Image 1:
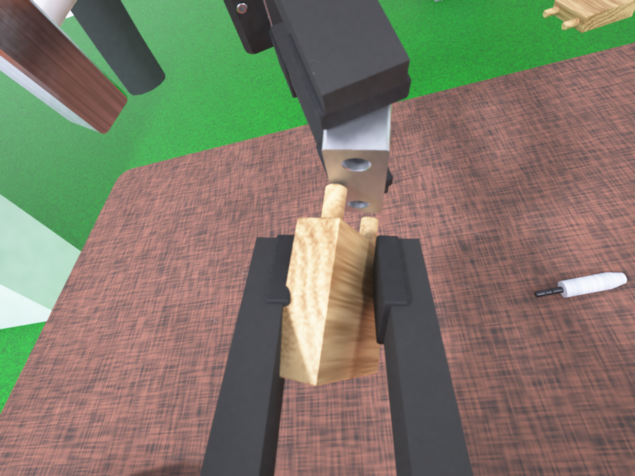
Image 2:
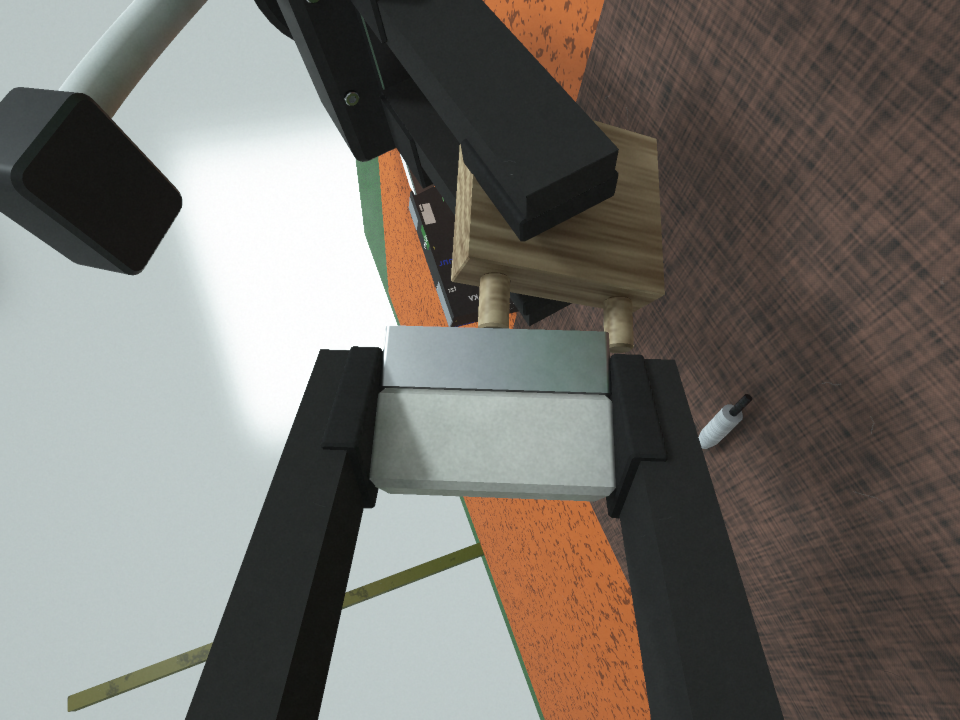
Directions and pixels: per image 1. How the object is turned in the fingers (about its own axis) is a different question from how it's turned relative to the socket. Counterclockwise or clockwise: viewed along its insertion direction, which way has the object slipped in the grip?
It has slipped counterclockwise in the grip.
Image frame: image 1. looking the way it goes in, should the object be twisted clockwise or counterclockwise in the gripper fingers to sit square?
clockwise
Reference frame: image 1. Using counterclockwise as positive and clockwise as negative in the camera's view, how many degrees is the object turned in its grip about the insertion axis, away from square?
+25°
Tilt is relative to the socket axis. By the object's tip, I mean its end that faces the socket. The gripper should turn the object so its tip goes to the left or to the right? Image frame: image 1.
So the tip goes to the left.
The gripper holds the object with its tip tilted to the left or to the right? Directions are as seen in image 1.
The tip is tilted to the right.
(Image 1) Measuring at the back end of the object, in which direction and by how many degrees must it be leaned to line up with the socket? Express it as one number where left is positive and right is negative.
-4°
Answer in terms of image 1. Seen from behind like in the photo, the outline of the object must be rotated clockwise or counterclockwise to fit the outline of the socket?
clockwise
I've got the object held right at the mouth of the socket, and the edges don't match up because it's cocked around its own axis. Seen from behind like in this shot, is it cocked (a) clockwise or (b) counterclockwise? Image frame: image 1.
b
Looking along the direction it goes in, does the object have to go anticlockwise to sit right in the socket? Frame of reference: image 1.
No
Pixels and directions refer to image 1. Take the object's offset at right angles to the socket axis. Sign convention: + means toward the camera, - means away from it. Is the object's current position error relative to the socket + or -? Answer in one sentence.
The error is -.
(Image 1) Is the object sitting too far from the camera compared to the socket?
Yes
